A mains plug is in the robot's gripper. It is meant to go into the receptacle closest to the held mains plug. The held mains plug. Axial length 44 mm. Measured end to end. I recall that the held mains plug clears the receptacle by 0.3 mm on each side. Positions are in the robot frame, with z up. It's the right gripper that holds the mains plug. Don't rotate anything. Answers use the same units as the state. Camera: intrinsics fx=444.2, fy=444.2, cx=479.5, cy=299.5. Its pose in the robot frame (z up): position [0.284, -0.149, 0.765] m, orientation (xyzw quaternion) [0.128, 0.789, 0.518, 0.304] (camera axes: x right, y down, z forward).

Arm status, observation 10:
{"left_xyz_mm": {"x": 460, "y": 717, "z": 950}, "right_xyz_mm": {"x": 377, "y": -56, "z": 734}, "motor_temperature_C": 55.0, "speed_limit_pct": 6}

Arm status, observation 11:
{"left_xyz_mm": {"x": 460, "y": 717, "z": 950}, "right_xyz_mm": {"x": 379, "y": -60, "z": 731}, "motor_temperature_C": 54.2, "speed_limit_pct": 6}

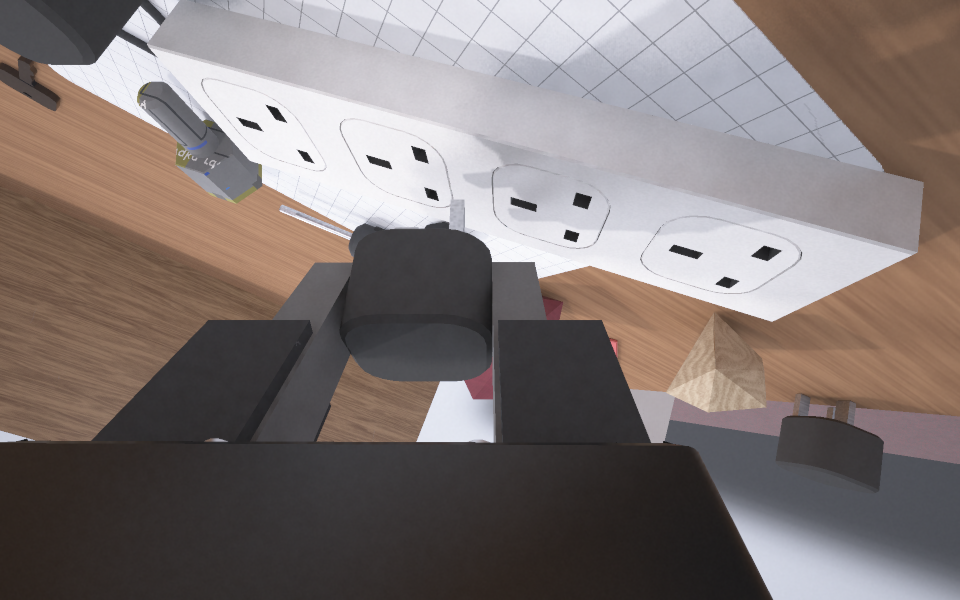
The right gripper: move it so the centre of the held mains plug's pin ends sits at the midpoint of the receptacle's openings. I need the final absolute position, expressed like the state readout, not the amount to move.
{"x": 391, "y": -72, "z": 715}
